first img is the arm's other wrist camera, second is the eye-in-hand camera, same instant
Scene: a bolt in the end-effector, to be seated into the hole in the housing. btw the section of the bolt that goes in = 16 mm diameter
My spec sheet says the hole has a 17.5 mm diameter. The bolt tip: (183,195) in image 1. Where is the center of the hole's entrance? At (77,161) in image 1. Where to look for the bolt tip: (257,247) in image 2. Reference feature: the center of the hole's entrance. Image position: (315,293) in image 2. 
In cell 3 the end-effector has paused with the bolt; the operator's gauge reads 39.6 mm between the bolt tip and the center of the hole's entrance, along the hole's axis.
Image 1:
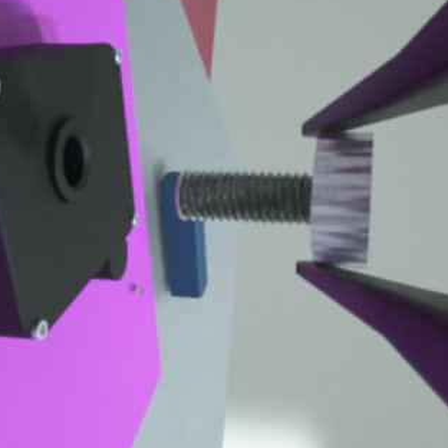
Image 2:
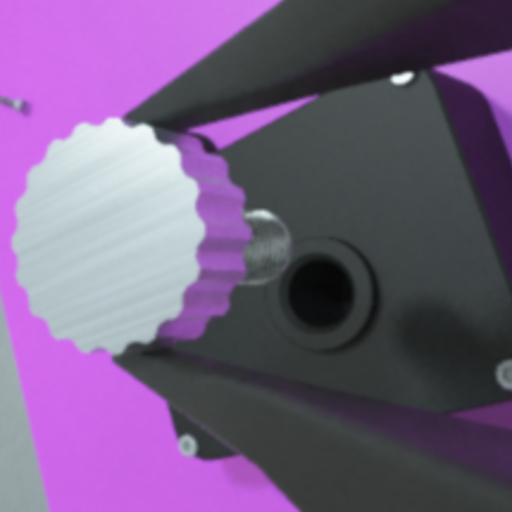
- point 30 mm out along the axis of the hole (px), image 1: (162,163)
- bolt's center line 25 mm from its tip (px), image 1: (262,197)
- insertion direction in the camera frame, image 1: [-0.99, -0.04, 0.14]
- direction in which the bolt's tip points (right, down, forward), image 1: [-0.96, -0.05, 0.26]
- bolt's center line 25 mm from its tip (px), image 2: (197,243)
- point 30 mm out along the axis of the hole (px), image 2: (247,294)
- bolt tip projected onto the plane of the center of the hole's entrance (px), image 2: (349,253)
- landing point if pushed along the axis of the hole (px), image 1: (64,191)

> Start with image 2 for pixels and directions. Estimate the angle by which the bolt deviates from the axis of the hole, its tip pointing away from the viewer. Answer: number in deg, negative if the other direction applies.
7

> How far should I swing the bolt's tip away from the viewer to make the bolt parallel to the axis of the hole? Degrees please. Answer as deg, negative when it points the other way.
-7

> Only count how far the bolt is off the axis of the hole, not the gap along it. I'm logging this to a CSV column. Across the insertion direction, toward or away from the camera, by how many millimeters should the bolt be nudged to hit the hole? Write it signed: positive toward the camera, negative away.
-8.5

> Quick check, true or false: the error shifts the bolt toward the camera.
True
